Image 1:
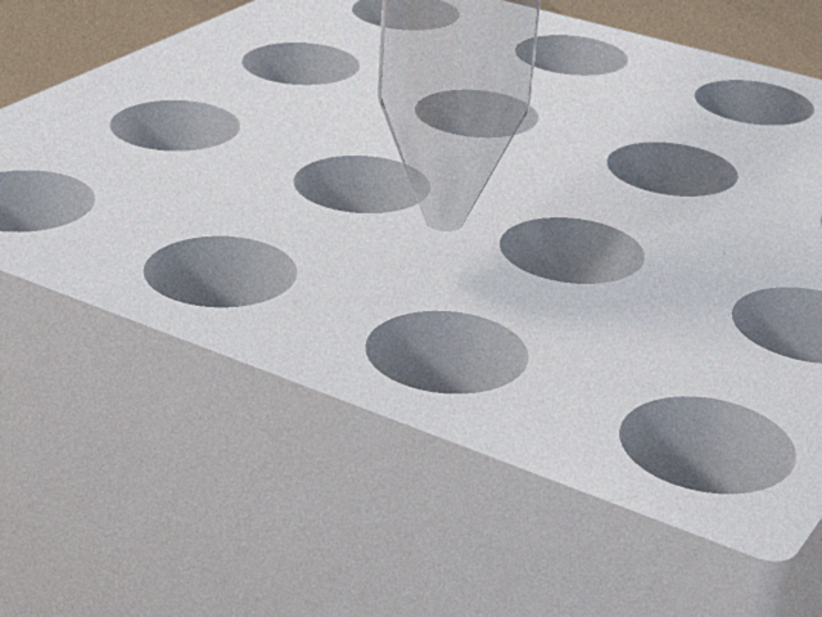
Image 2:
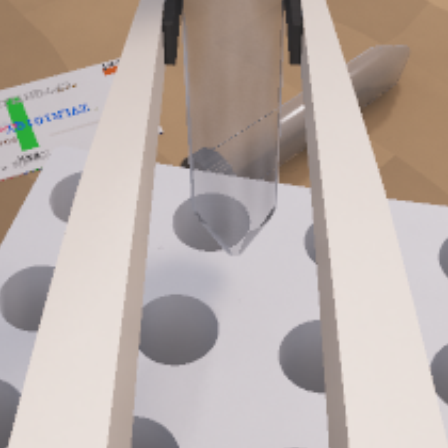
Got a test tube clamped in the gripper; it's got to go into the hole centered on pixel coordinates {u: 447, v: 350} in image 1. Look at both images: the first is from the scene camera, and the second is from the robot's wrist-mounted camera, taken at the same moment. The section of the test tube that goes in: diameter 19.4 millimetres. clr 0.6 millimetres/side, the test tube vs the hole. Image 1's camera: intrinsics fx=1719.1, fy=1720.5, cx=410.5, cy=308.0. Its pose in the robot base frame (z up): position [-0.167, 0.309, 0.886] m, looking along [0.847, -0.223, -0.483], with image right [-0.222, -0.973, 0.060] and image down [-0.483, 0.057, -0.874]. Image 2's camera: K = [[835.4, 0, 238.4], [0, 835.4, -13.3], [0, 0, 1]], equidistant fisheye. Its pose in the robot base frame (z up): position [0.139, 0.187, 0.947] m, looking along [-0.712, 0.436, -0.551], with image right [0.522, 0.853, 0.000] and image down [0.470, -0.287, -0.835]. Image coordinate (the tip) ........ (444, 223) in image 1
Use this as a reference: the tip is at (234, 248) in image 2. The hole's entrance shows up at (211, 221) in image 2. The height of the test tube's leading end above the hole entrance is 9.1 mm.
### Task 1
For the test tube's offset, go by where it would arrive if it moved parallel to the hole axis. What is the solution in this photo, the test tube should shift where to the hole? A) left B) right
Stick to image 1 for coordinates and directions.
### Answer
B

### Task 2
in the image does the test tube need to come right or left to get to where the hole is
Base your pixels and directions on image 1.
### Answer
right

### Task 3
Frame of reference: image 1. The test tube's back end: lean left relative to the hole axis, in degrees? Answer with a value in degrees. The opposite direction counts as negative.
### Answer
0

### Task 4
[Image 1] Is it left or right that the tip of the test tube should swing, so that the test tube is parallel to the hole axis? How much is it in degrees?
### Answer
0°

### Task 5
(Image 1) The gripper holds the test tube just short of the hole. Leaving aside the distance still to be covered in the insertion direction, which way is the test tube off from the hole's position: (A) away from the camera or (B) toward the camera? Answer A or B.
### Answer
A

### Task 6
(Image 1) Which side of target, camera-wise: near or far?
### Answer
Far.
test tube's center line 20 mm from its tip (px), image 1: (455, 80)
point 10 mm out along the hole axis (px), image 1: (452, 280)
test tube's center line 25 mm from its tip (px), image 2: (234, 178)
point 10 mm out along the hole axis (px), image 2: (210, 196)
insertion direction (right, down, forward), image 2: [0.00, 0.83, 0.55]
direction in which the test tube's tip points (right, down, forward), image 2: [0.00, 0.83, 0.55]
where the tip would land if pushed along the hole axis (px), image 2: (234, 270)
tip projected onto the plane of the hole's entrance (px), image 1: (439, 284)

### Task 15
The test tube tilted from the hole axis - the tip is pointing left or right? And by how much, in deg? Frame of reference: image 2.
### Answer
0°
